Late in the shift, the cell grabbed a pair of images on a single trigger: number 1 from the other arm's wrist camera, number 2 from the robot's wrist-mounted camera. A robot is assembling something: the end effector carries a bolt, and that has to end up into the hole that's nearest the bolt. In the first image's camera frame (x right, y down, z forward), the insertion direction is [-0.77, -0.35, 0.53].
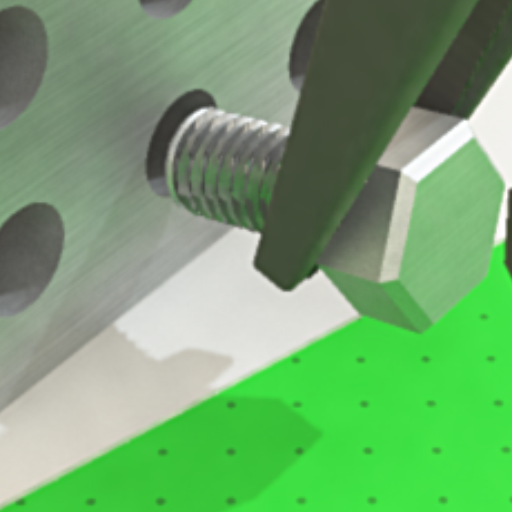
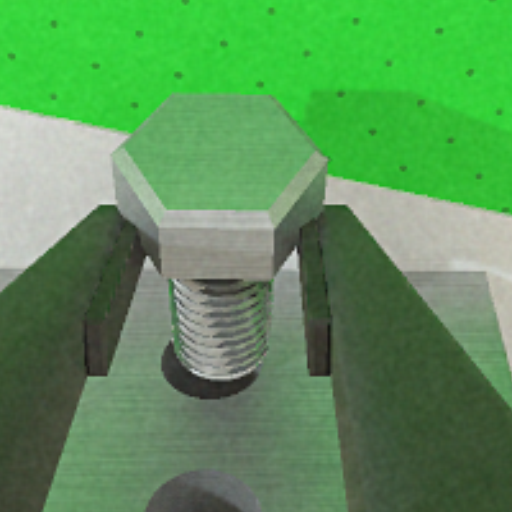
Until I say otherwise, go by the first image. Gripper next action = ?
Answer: Tilt the bolt's tail end 6.4° toward the bottom of the picture and 7.3° away from the viewer, pivoting on its tip. Shift the bolt 1 mm toward the top of the picture and 1 mm away from the viewer. Then guide it straight in.
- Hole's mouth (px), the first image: (182, 143)
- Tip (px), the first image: (198, 159)
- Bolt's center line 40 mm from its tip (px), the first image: (429, 223)
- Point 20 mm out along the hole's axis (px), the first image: (293, 192)
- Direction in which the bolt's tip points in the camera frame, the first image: [-0.74, -0.22, 0.63]
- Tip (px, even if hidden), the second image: (221, 341)
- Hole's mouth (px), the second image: (211, 360)
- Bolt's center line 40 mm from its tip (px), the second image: (219, 169)
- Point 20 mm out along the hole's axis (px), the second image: (208, 269)
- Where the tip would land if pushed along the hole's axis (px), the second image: (222, 360)
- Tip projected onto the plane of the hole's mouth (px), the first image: (175, 148)
